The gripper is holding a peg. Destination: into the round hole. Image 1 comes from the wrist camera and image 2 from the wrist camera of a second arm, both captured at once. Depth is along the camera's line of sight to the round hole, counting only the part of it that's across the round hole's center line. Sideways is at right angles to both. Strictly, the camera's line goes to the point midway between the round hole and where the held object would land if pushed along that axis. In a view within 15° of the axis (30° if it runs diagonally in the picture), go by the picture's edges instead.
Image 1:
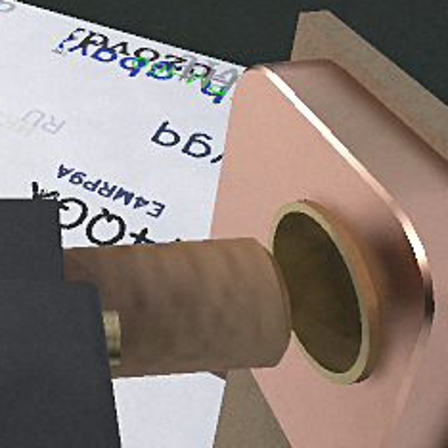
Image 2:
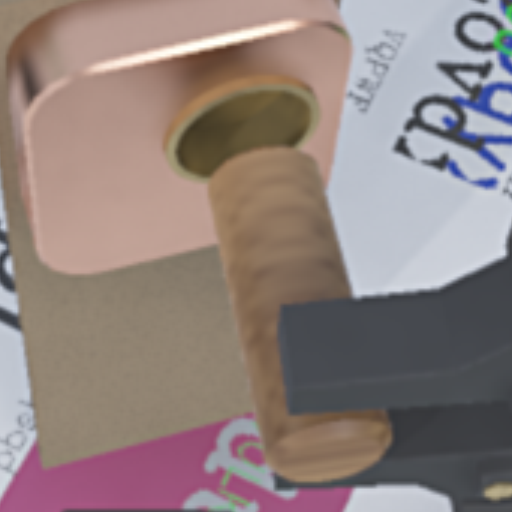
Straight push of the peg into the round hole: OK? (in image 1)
No. Tilt the peg's tail end 5 deg down in the image and 4 deg closer to the camera, pivoting on its tip. Then guide it straight in.
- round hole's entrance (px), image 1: (312, 289)
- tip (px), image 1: (269, 299)
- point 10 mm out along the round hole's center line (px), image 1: (250, 300)
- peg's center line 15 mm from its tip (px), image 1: (169, 306)
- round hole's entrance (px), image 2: (244, 135)
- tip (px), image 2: (261, 172)
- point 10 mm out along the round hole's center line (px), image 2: (264, 187)
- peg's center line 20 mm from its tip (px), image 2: (289, 287)
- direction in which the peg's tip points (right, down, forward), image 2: [-0.16, -0.78, 0.61]
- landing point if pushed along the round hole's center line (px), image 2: (246, 134)
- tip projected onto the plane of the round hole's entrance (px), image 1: (314, 291)
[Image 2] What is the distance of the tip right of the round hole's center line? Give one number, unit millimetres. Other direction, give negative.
0.4
